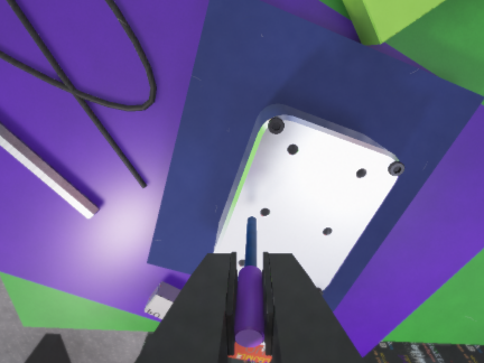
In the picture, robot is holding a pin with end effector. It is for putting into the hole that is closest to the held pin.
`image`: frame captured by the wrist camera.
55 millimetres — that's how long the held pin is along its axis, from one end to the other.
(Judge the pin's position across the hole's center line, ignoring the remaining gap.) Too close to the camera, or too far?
Too close.
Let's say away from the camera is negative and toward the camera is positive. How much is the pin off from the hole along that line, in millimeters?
+2 mm
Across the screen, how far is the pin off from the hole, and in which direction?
6 mm to the left
